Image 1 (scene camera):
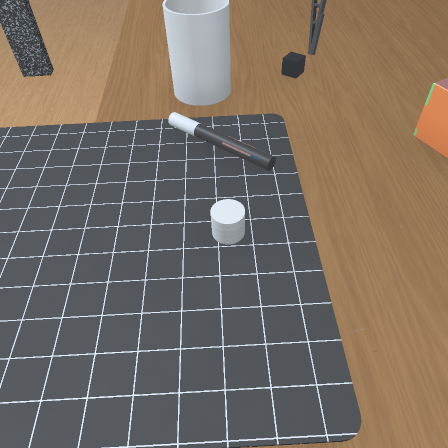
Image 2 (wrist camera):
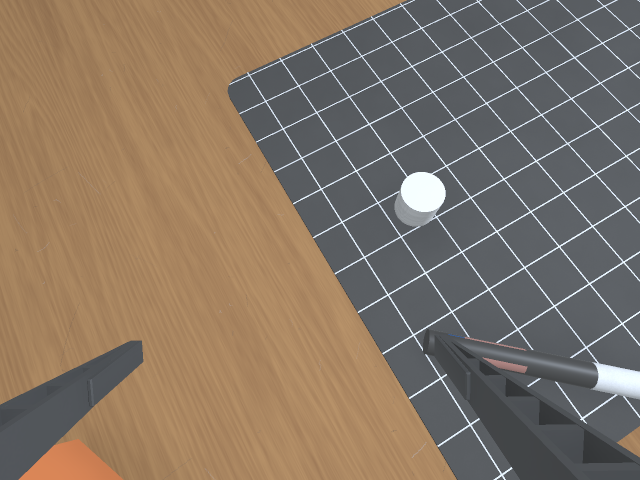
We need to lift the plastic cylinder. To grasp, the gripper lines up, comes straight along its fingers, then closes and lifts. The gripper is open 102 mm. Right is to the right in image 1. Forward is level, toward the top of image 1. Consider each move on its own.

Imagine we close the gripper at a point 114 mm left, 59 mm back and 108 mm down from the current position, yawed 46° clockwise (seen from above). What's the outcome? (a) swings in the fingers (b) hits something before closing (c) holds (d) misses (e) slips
c

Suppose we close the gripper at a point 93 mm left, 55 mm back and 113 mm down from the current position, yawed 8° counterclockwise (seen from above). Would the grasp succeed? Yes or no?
No

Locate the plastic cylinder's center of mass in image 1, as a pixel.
(228, 221)

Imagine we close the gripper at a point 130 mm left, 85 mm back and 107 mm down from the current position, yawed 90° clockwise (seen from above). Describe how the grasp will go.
It's held firmly, and lifts cleanly.

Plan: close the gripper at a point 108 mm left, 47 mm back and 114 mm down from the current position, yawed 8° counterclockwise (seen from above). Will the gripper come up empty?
Yes

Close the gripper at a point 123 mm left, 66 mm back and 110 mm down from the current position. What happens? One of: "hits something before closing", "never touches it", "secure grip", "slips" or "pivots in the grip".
secure grip
